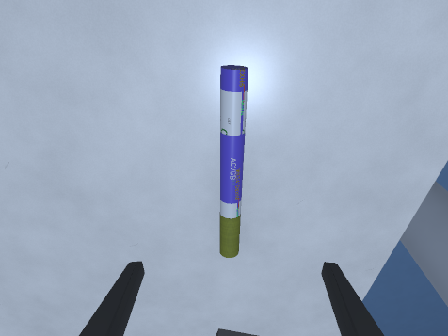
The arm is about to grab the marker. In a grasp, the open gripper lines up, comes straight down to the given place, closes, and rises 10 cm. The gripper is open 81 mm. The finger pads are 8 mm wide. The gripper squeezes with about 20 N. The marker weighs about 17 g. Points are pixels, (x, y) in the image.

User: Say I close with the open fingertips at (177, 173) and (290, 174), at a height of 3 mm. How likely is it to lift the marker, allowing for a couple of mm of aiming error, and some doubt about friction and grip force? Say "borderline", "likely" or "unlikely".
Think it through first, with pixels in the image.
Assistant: Way in: clear.
The fingers overlap it by 13 mm from their tips.
Width at the pads: 15 mm
Once gripped, the pads press on it head-on.
Weight: about 17 g
Center of mass: (231, 178), 1 mm horizontally from the middle of where it's gripped
The pads can hold that.
Answer: likely
